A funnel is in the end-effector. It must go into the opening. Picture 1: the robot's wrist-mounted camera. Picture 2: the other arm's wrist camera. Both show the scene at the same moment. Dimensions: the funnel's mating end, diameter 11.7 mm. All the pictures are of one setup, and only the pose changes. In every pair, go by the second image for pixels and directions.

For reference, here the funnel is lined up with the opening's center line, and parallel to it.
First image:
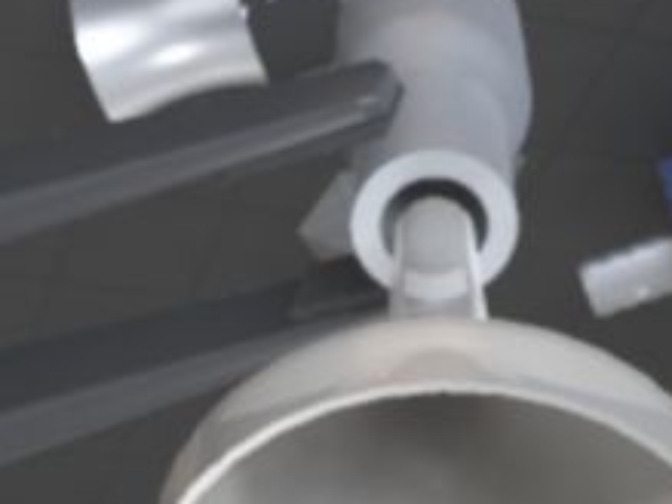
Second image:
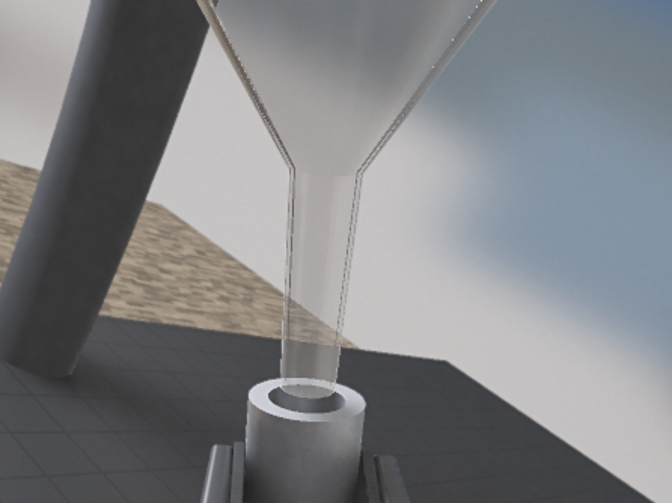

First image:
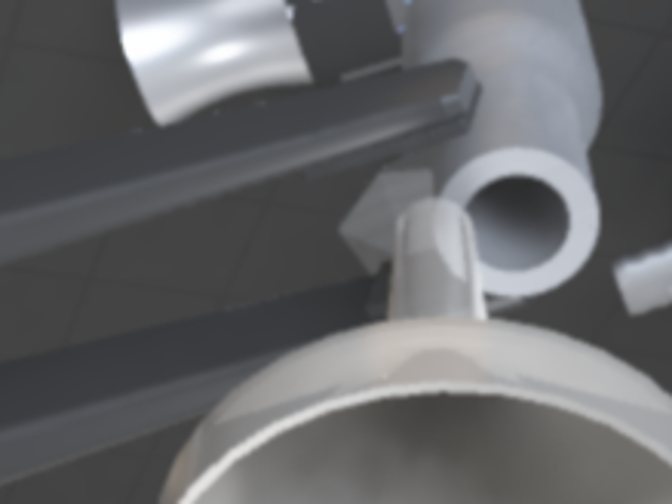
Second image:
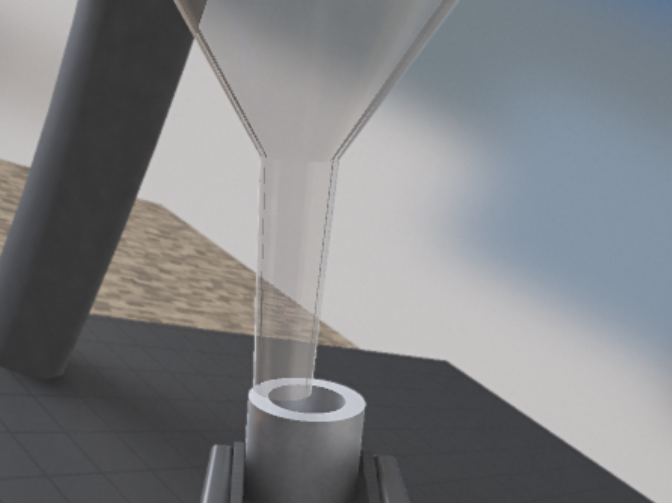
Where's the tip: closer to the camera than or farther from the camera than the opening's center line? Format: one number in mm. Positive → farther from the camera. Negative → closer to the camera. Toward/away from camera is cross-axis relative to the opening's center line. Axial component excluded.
-9.2

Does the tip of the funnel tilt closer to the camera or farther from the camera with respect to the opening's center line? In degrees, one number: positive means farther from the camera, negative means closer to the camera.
0
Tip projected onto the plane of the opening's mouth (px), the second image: (280, 416)

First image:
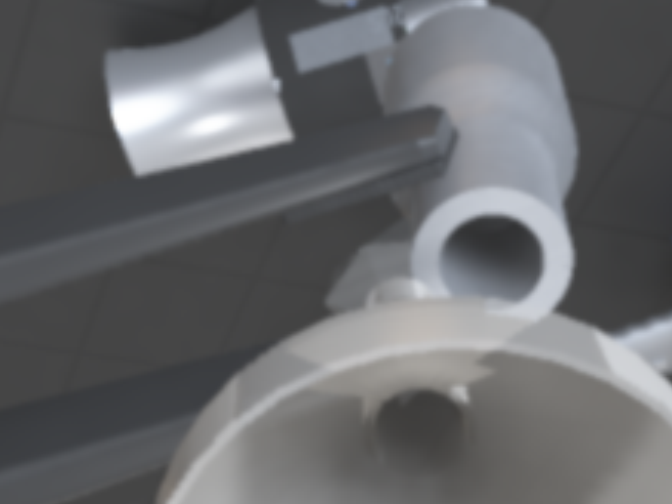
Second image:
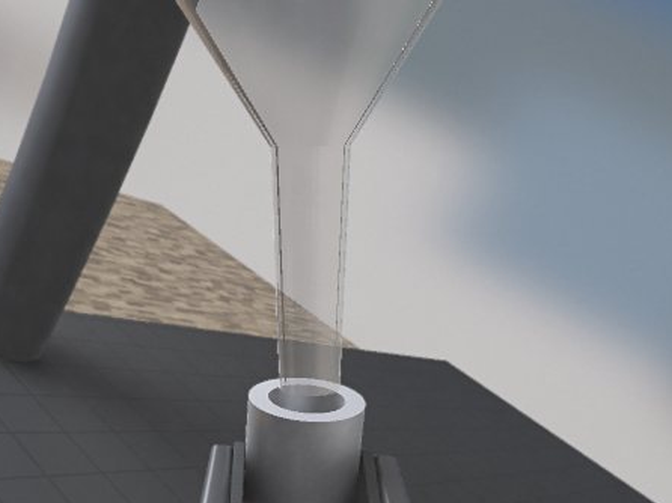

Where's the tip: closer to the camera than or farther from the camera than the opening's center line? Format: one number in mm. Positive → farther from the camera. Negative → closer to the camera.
-12.0

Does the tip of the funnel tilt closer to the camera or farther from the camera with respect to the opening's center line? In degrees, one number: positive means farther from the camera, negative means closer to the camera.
-5
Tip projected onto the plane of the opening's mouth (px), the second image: (306, 426)

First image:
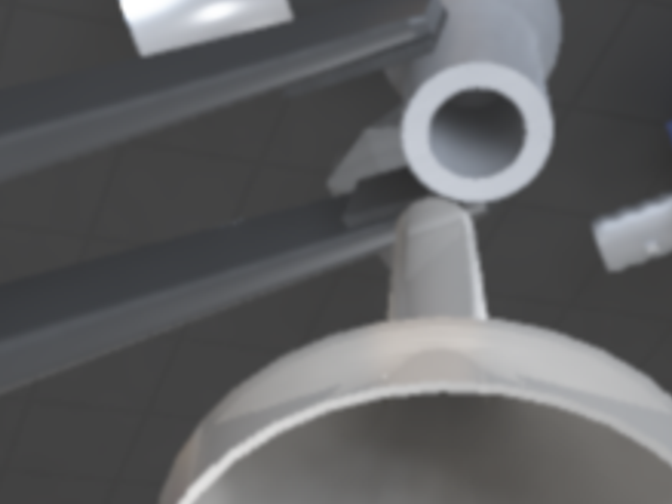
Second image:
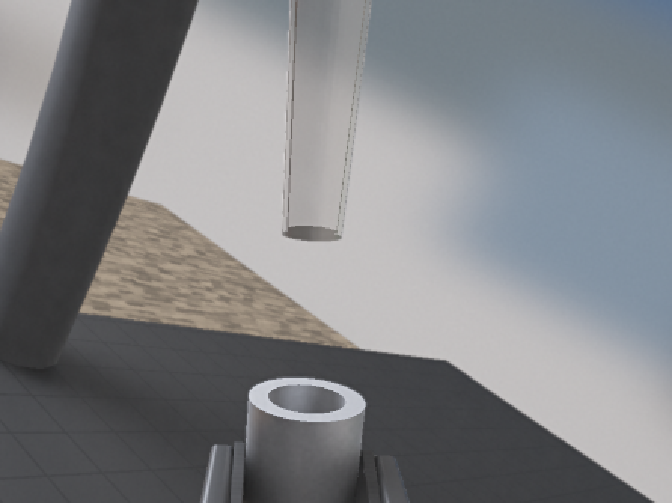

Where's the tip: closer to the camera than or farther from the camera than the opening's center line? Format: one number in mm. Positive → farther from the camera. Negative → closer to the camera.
-6.0

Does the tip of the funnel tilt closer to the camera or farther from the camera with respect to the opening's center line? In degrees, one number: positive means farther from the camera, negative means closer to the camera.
0
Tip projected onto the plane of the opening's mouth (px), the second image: (297, 410)

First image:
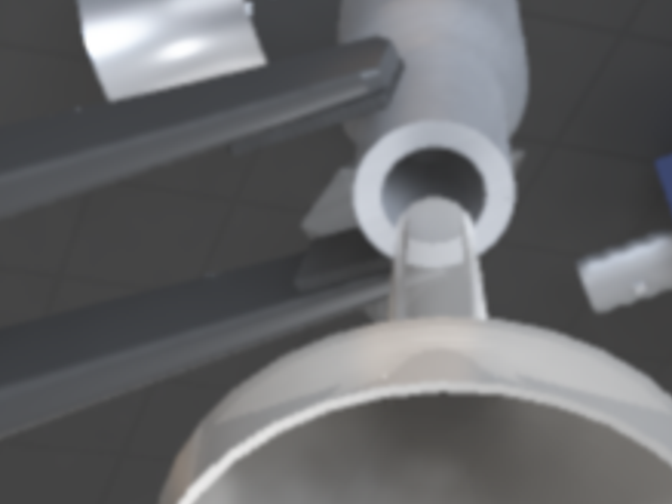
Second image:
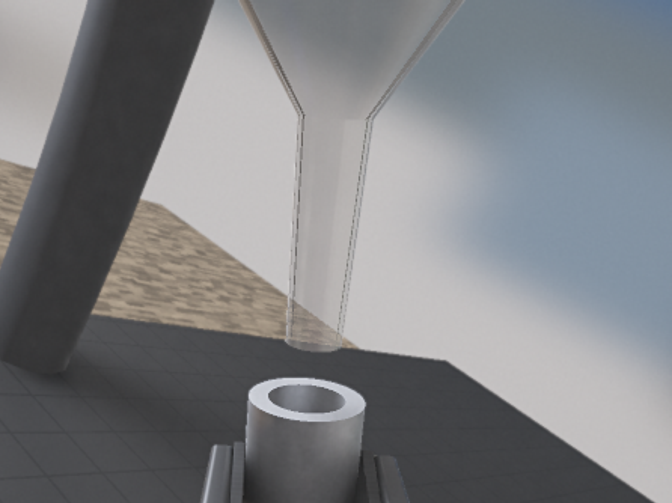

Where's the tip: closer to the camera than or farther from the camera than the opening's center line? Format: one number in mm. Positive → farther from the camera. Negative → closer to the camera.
-0.1

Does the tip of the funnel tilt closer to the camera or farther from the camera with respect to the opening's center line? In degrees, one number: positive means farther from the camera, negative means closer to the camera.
0
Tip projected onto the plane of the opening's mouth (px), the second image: (308, 398)
